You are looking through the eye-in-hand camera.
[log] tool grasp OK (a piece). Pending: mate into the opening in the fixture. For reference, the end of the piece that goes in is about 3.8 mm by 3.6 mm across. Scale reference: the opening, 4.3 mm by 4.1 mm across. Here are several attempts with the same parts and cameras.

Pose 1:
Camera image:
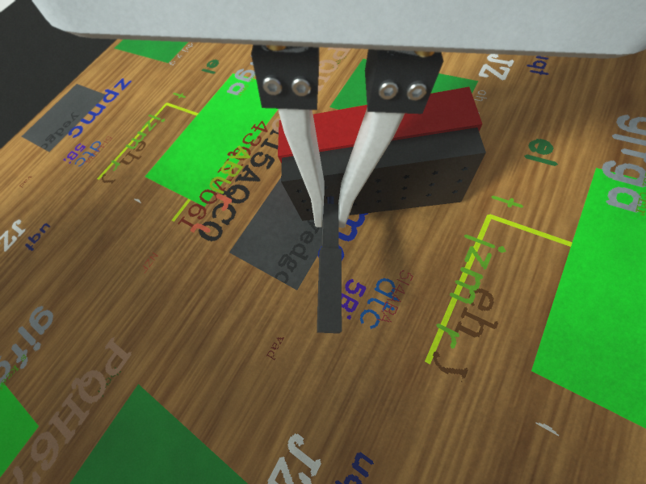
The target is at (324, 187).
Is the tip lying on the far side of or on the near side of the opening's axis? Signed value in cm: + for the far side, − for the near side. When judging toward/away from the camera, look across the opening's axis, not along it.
0.05
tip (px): (330, 197)
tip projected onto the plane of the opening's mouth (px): (330, 188)

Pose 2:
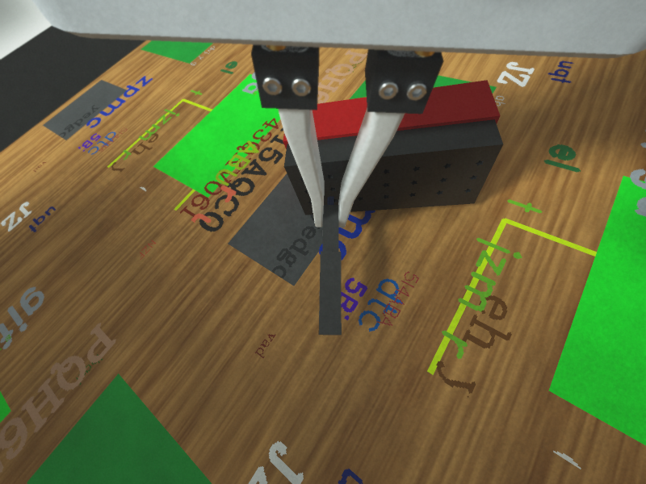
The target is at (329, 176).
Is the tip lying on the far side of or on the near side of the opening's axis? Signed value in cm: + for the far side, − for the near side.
0.88
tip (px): (330, 197)
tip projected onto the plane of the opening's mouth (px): (331, 186)

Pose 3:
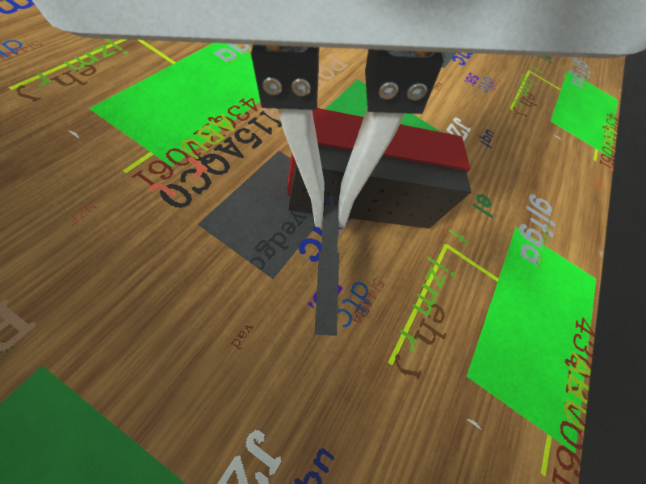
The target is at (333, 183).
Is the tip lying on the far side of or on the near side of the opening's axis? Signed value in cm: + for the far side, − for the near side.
-0.18
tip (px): (331, 197)
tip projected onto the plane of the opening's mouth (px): (331, 181)

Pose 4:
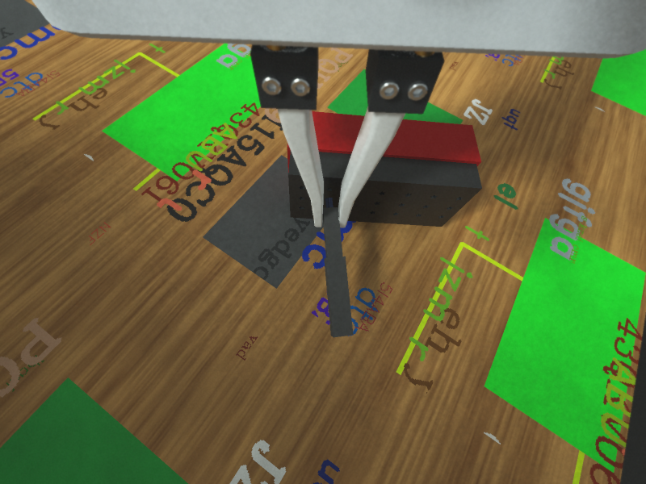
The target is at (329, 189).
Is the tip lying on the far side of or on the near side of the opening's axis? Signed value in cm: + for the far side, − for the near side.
0.00
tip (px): (328, 198)
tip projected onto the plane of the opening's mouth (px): (329, 189)

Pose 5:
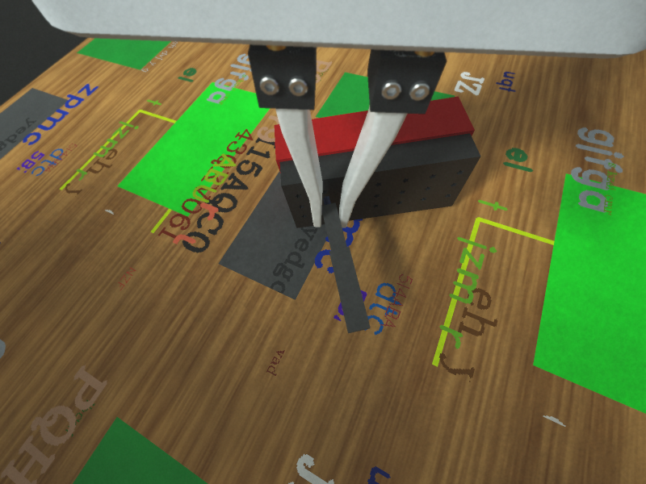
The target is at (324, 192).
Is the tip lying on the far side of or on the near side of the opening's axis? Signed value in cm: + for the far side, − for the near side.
0.12
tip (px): (326, 197)
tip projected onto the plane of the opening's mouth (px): (325, 193)

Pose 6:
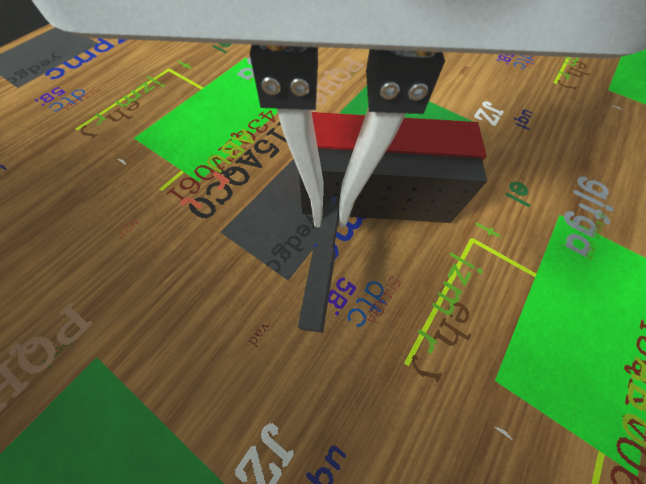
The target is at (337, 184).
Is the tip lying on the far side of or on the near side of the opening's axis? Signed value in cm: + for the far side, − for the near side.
-0.30
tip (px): (334, 197)
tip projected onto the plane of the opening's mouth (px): (334, 181)

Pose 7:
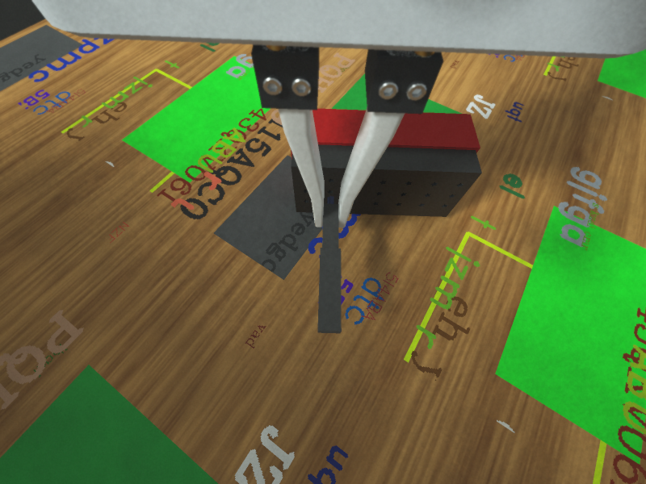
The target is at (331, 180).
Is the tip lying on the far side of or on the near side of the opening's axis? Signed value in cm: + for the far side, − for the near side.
0.00
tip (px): (330, 197)
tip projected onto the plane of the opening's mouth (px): (331, 180)

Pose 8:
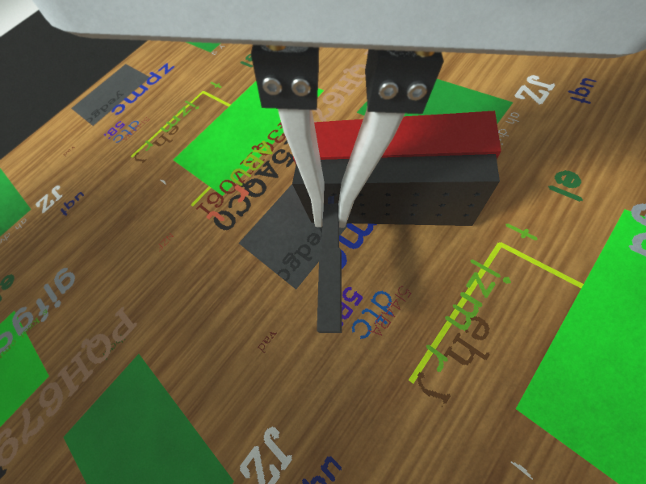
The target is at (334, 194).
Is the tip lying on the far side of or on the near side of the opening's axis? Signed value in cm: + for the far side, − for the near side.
-0.35
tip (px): (331, 197)
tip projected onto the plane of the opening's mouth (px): (332, 191)
